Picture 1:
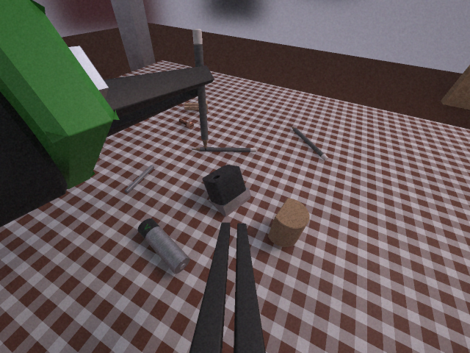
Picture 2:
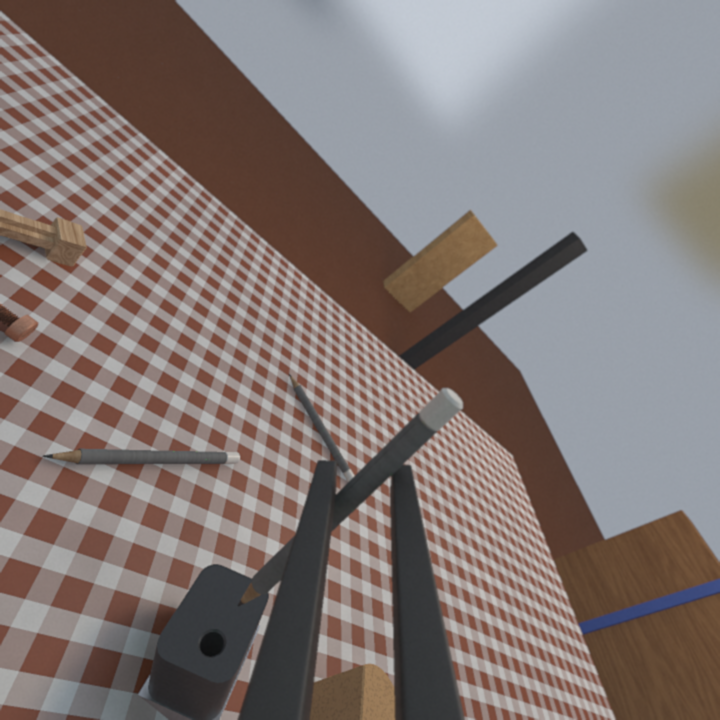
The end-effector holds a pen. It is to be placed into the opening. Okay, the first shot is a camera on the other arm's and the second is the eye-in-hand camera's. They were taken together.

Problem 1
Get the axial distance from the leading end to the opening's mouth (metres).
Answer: 0.0392 m
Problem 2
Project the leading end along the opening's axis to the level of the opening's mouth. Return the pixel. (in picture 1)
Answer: [216, 179]
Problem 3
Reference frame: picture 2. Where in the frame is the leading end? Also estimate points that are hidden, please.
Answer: [238, 605]
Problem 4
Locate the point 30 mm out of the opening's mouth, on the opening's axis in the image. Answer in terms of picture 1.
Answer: [208, 156]
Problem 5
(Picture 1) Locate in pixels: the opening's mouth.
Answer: [216, 176]
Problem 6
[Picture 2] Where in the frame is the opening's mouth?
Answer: [212, 642]
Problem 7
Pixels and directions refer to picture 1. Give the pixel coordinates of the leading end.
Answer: [205, 151]
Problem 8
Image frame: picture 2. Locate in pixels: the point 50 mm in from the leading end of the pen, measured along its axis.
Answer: [315, 530]
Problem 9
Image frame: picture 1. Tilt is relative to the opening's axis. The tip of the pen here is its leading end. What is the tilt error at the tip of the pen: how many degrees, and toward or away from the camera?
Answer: 13.9° away from the camera
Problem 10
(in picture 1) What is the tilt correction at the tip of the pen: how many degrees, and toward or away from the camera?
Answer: 13.9° toward the camera
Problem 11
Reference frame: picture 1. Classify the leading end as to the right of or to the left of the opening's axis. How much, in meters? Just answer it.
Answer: Left, 0.0012 m
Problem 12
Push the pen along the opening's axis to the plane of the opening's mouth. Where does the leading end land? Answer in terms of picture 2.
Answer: [219, 659]
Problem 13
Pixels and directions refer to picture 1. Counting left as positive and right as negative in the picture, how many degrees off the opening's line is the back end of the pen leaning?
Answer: -14.3°
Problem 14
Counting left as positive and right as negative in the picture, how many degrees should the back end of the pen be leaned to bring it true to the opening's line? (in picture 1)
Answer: 14.3°
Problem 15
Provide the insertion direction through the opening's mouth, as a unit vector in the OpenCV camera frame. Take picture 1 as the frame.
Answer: [0.29, 0.88, 0.38]
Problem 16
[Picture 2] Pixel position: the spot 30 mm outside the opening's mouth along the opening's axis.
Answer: [225, 602]
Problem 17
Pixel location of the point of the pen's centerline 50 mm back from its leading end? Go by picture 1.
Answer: [202, 108]
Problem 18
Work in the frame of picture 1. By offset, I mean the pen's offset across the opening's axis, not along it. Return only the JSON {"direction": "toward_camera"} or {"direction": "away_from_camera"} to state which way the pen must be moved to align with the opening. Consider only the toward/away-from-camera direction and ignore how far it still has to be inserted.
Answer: {"direction": "away_from_camera"}
